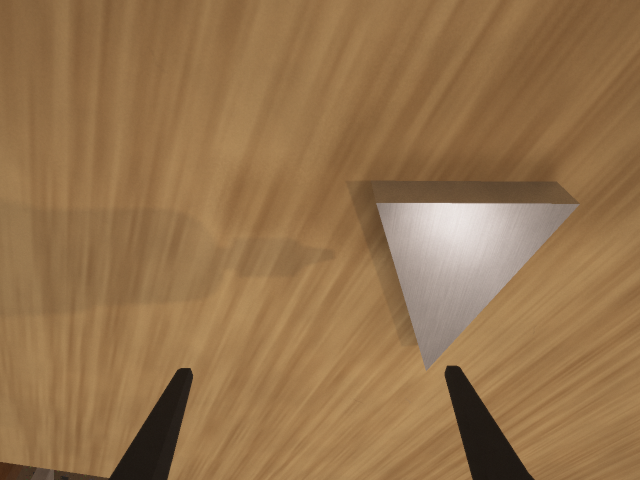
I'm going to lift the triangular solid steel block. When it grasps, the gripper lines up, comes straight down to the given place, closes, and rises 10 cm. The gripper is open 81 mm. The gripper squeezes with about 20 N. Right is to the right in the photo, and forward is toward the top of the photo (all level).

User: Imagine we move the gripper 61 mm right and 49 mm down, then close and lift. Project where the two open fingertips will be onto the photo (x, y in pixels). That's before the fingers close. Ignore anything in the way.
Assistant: (366, 267) and (557, 265)

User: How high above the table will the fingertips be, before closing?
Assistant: 11 mm

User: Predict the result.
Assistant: It's held firmly, and lifts cleanly.
